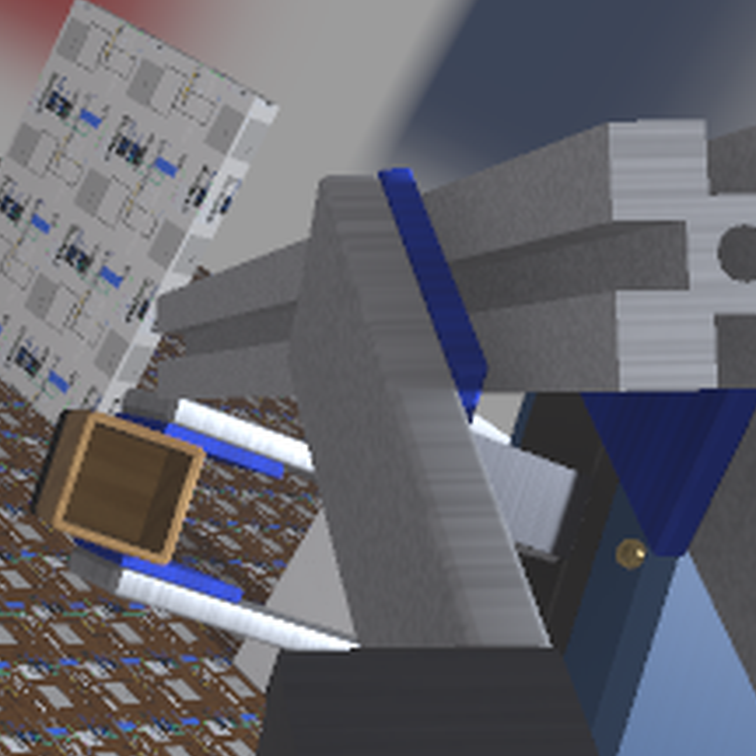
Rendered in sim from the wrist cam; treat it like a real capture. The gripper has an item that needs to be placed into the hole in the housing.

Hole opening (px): (128, 488)
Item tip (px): (207, 346)
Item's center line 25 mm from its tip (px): (249, 339)
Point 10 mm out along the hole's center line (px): (140, 492)
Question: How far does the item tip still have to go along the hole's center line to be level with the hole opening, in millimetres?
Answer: Hard to tell from nearly end-on: about 0 to 15 mm. A look from the side would settle it.
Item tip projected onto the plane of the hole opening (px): (203, 347)
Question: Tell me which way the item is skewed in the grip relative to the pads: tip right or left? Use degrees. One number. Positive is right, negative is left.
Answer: -3
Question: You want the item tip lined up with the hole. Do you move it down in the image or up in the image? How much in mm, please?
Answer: 20.8 mm down
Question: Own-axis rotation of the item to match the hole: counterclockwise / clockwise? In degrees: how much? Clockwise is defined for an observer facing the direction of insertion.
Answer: 20° clockwise
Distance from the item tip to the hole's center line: 23.7 mm
